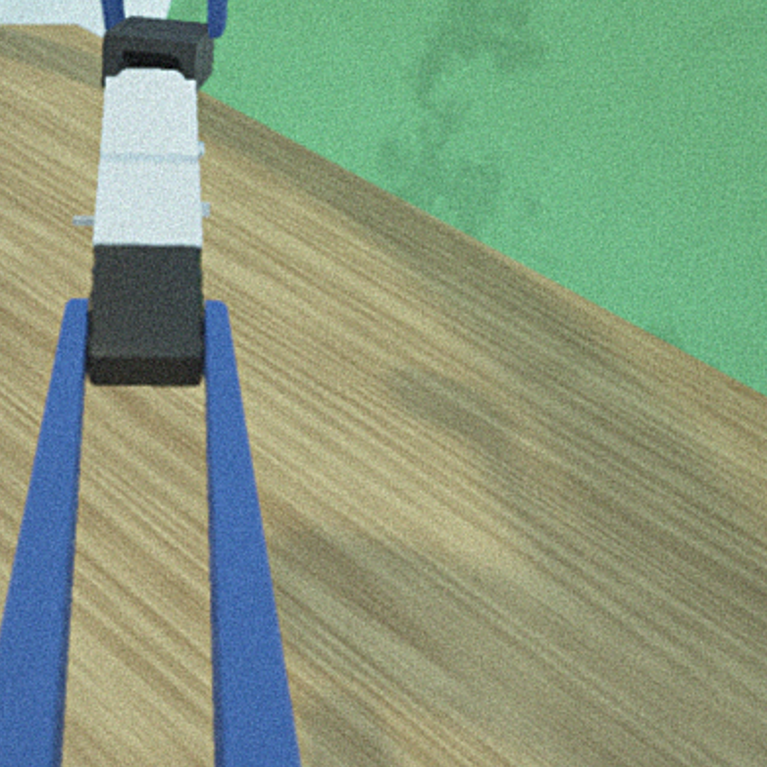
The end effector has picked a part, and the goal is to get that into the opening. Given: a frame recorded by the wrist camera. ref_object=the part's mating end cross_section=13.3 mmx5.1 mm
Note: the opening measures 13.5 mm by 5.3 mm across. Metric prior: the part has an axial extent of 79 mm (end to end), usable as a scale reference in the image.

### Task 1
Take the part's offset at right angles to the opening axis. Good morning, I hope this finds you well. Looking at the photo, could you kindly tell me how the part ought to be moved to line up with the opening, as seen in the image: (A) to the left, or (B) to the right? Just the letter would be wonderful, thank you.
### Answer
A
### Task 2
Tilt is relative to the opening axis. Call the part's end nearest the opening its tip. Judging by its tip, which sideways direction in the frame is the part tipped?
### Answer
Left
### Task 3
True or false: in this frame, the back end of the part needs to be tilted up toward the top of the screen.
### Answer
True
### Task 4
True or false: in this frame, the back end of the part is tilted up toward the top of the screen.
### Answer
False
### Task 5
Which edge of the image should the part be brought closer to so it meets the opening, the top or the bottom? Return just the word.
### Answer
top
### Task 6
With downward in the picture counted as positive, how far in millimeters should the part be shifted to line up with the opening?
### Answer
-1.3 mm
